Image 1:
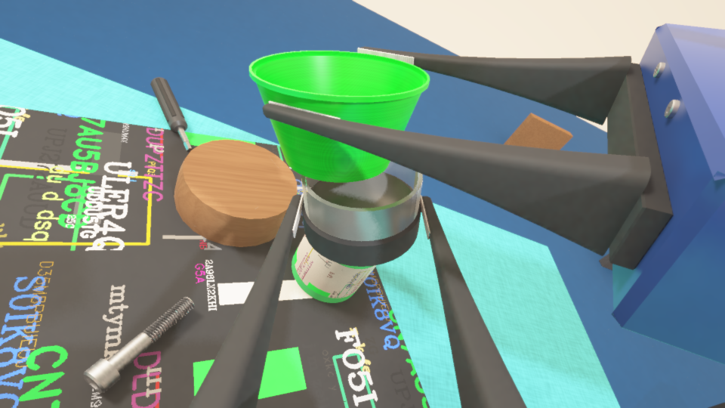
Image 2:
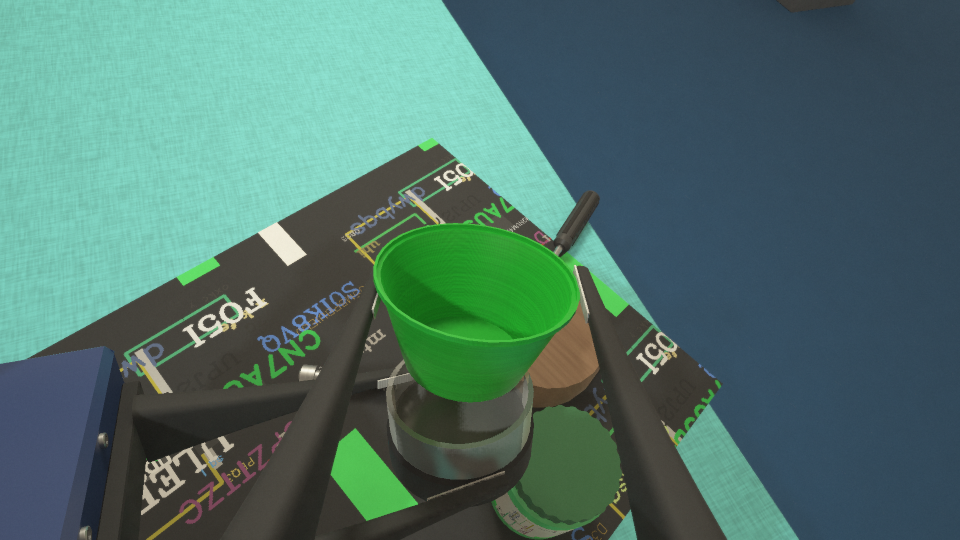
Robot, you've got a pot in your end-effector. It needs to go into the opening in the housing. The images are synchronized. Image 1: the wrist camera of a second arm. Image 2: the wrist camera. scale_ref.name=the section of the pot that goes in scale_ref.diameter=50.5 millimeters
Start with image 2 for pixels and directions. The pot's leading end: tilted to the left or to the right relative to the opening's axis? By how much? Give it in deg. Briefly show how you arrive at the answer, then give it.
Leading end at (464, 355)
30 mm back along its center line: (474, 297)
If it were straight, that would be at (464, 296)
The difference has a component of 9.8 px to the right
At about 2.61 px/mm, that's 9.8 / 2.61 = 3.8 mm
Its rear end leans asin(3.8 / 30) = 7° that way, so its leading end points to the left
=> Left, 7°
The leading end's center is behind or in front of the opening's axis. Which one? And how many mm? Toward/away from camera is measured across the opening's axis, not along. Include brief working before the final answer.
Image 2: leading end at (464, 355), opening at (460, 386)
Image 1: leading end at (337, 156), opening at (362, 172)
Let g be the gap along the axis, d the offset away from image 2's camera, and s the offset to the right in image 2
s ≈ 1.9 mm
In image 2 it looks 12.8 mm out along the axis: 0.69 g + 0.72 d = 12.8
In image 1 it looks -11.9 mm across the axis (right is positive): -0.92 d + 0.4 s = -11.9
Solving: g = 4.2 mm, d = 13.8 mm
=> Behind, 13.8 mm
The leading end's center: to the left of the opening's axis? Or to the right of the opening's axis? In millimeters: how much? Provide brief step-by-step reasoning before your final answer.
Leading end at (464, 355), opening at (460, 386)
Gap along the axis ≈ 4.0 mm
Pushed straight in, it lands at (464, 362)
Its miss has a component of 4.7 px to the right
Scale that way ≈ 2.45 px/mm
Offset = 4.7 / 2.45 = 1.9 mm
=> Right, 1.9 mm
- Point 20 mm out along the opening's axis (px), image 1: (362, 135)
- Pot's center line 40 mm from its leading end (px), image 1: (340, 72)
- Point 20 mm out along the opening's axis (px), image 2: (459, 348)
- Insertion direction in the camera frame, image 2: [-0.01, 0.84, 0.54]
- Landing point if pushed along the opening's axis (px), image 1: (338, 163)
